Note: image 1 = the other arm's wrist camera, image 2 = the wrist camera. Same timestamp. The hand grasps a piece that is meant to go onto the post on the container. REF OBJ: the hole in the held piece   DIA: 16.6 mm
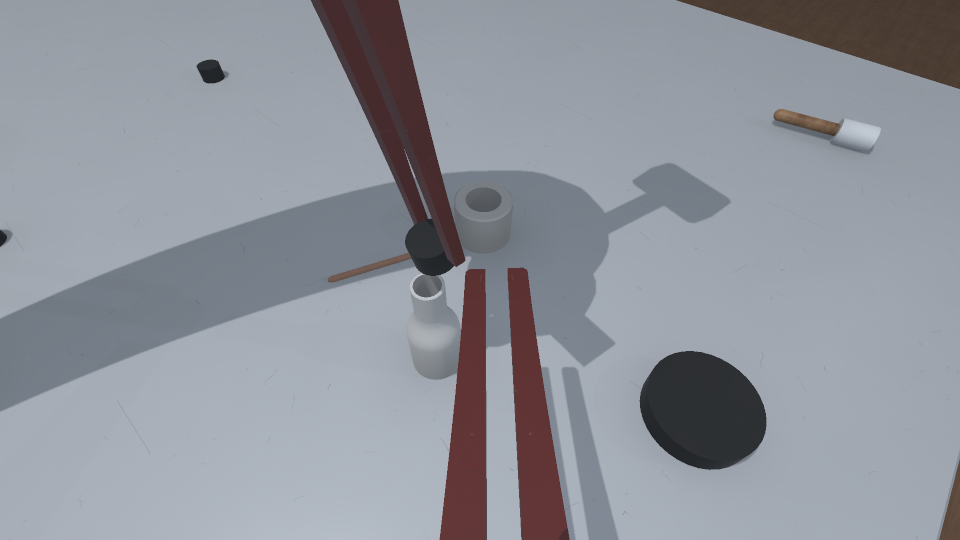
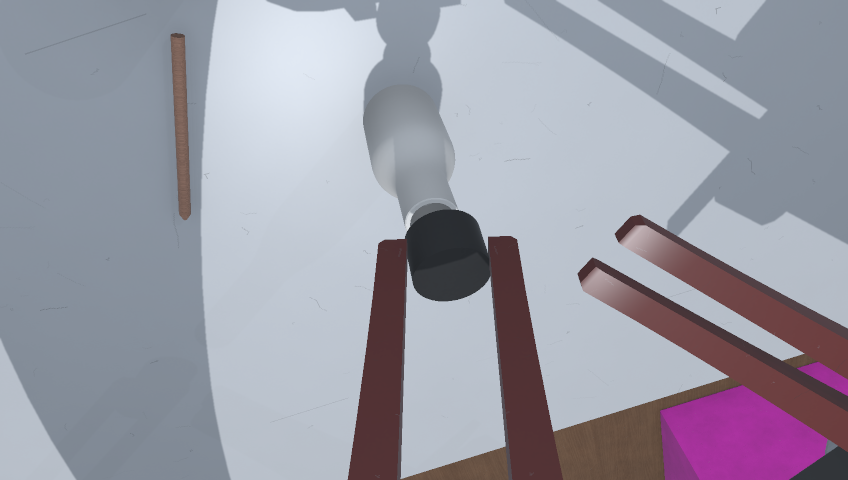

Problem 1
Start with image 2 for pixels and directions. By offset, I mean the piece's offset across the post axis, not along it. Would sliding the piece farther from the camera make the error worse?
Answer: No
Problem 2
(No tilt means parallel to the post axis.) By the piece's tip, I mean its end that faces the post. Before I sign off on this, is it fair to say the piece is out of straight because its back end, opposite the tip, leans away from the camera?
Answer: Yes
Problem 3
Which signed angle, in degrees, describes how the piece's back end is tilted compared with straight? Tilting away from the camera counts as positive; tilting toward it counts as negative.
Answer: +11°
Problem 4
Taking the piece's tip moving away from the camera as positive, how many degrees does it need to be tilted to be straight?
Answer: 11°
